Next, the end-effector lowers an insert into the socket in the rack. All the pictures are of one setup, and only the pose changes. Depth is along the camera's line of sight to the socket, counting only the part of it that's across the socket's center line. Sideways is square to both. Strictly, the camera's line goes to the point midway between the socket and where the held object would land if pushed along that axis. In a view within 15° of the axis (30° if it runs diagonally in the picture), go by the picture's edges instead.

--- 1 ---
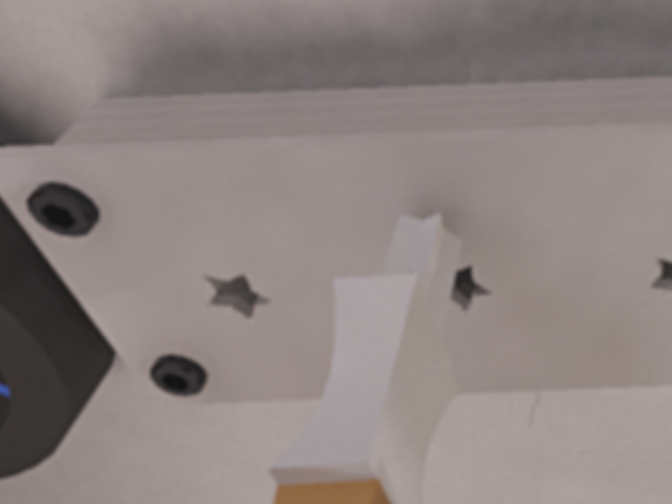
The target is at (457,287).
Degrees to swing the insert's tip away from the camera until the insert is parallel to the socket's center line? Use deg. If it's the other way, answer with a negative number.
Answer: 0

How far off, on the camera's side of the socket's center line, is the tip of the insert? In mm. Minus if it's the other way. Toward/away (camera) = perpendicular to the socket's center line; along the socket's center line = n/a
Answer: +7.5

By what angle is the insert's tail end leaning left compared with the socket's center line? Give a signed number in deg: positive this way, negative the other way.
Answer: -4
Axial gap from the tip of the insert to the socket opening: 2.1 mm

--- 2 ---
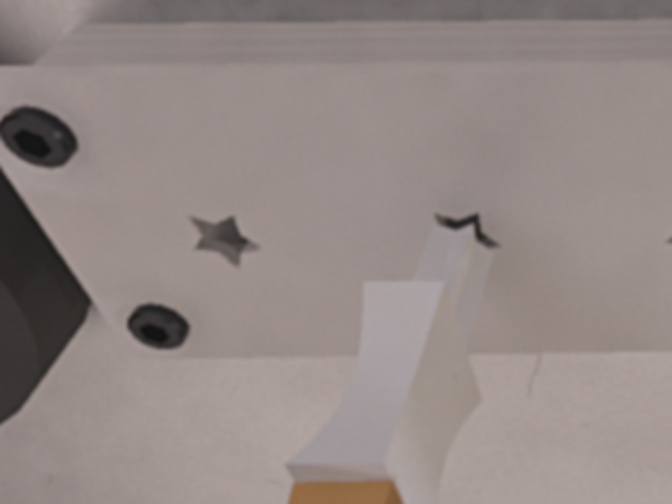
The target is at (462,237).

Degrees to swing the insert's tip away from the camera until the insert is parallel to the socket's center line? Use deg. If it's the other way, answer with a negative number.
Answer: 0

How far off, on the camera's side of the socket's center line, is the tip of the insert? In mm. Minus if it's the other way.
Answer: 0.0

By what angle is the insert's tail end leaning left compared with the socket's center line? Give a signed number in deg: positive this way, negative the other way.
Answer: 0
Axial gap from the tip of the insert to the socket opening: 1.1 mm

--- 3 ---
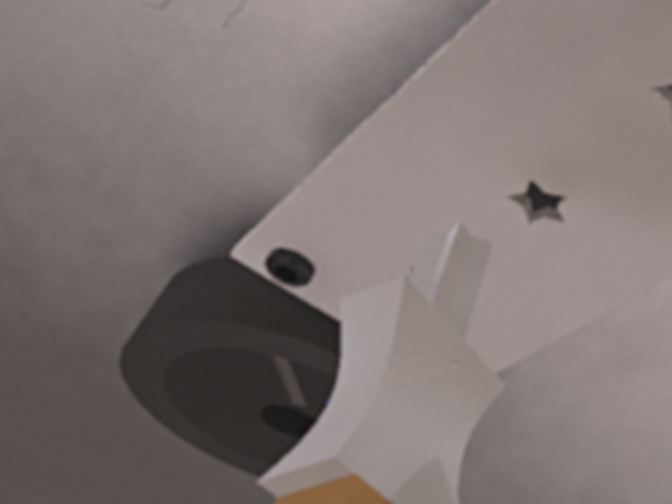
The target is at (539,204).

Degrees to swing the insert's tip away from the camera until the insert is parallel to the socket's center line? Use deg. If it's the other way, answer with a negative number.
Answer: -10

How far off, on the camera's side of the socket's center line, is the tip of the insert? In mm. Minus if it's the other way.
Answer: +2.2

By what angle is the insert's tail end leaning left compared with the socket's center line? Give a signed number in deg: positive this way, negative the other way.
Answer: -4
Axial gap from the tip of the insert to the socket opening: 11.0 mm

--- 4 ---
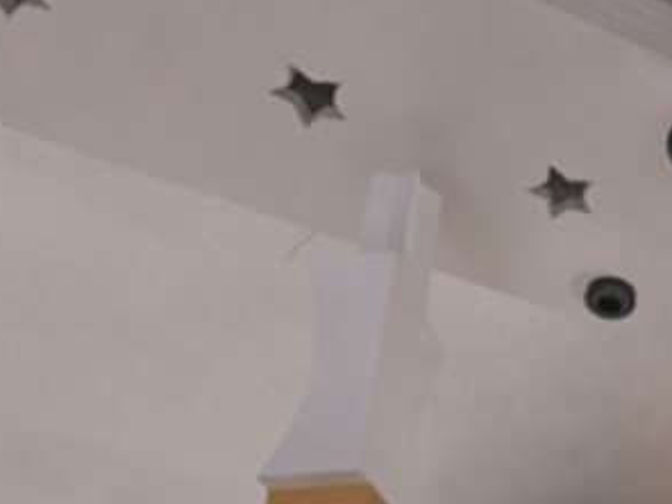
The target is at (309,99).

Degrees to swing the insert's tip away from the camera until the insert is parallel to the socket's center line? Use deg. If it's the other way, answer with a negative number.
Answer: +2

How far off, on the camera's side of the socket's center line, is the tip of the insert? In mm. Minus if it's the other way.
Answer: -1.0

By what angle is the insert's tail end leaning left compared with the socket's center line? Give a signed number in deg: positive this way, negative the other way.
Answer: -9
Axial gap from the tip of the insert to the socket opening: 3.9 mm

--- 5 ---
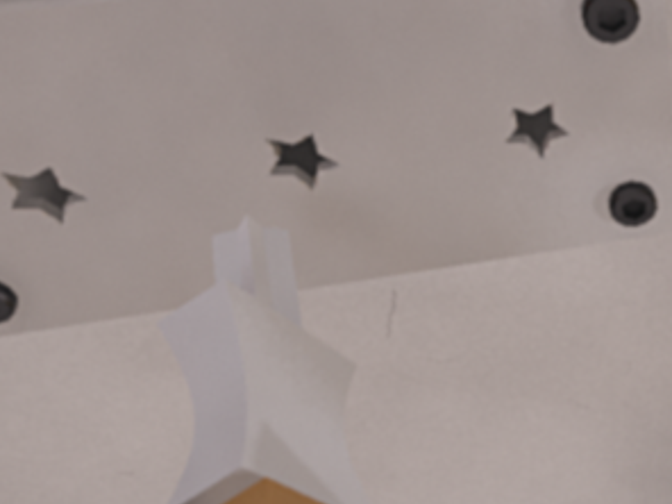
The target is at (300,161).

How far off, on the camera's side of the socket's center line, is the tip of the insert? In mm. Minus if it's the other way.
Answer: -2.6

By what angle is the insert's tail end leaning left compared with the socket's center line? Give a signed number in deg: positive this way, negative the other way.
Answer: -10
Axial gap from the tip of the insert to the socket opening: 10.3 mm

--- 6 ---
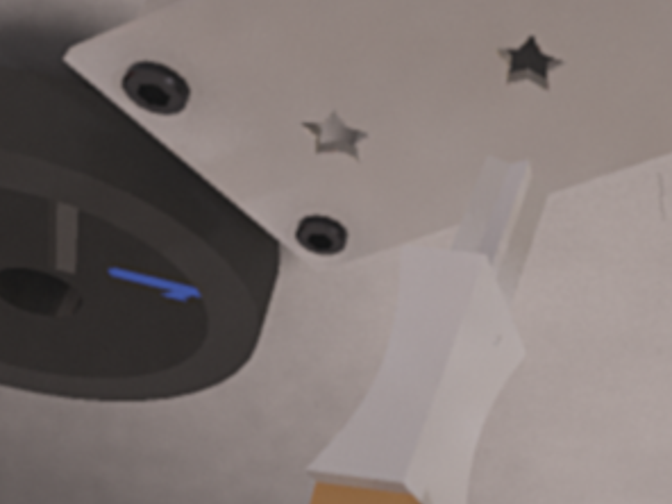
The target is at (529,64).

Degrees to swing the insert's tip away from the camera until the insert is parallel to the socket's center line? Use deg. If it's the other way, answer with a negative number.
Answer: +8

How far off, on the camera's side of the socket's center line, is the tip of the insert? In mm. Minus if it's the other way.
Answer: 0.0

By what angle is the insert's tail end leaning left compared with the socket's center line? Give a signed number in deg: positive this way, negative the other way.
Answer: +10
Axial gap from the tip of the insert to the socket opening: 16.2 mm

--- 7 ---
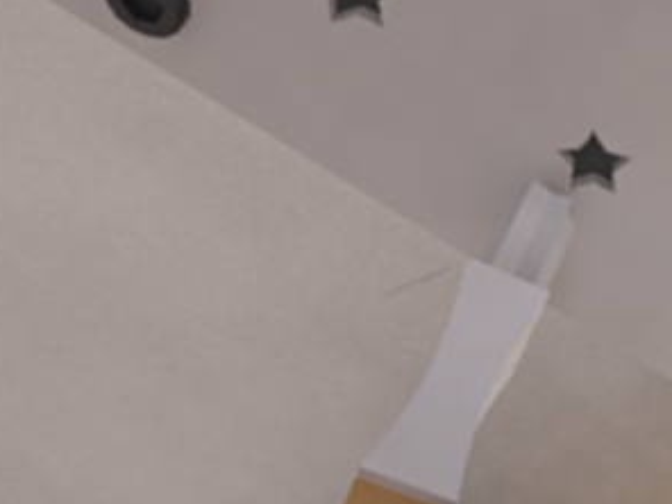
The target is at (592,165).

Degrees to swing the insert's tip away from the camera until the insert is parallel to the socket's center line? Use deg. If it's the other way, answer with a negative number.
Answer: +14

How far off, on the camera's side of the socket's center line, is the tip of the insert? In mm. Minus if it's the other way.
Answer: -4.5

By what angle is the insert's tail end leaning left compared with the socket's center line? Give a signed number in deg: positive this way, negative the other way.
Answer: +11
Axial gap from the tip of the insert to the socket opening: 1.0 mm

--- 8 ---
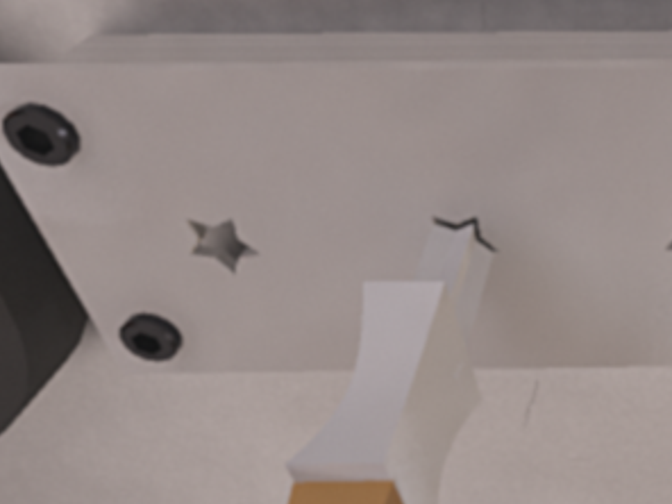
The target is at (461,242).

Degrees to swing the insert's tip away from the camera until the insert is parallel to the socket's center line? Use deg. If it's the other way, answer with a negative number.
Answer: +5

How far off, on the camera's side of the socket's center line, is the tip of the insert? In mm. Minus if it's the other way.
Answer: +0.1

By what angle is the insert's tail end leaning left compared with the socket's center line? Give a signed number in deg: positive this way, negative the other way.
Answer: -3
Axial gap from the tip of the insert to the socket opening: 0.4 mm
